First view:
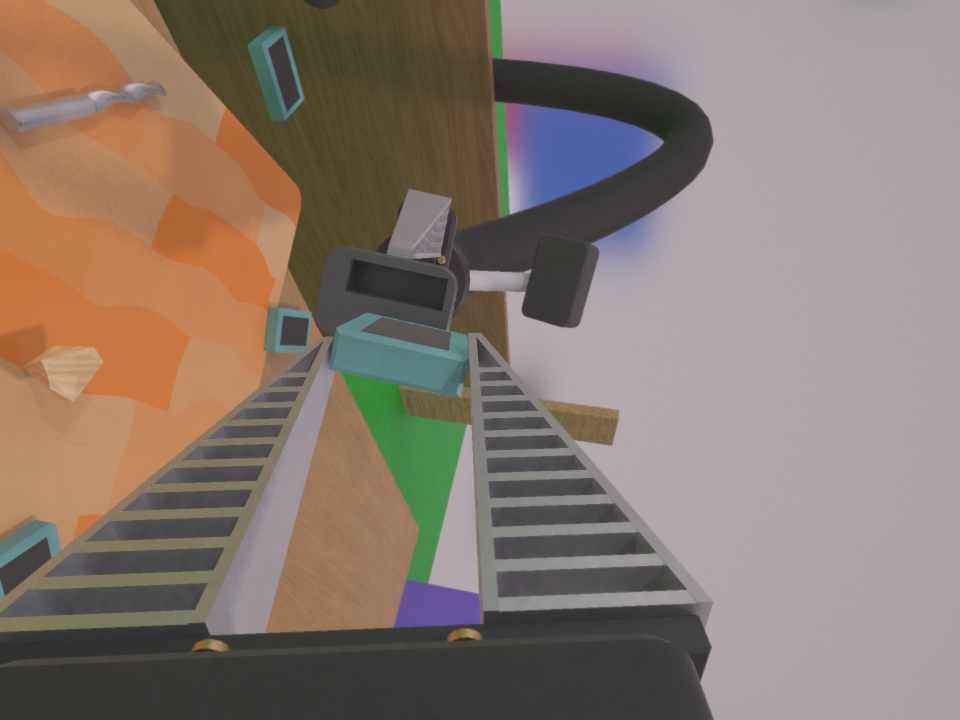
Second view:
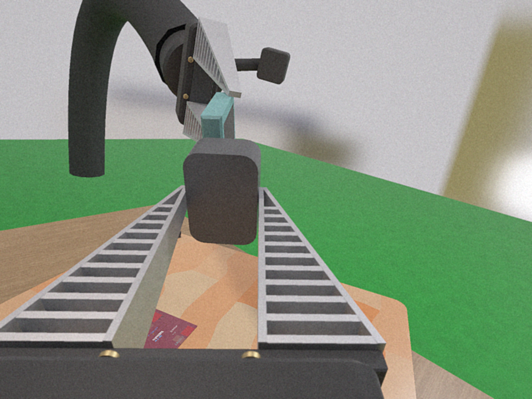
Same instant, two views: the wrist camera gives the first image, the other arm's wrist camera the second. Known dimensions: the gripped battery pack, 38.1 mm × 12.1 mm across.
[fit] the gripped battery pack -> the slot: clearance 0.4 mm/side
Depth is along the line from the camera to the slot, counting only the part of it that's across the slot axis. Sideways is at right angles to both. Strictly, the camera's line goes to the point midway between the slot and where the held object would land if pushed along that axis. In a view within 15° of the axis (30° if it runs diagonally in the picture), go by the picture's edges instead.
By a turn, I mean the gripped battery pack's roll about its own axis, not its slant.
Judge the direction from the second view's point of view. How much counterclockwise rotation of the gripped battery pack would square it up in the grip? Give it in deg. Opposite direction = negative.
-14.2
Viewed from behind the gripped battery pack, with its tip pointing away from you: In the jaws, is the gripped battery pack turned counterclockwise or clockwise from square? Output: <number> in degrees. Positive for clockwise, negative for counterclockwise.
14.2
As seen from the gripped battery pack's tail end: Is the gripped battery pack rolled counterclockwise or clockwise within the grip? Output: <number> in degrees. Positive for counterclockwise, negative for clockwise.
-14.2
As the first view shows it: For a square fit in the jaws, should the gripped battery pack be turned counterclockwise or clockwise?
counterclockwise
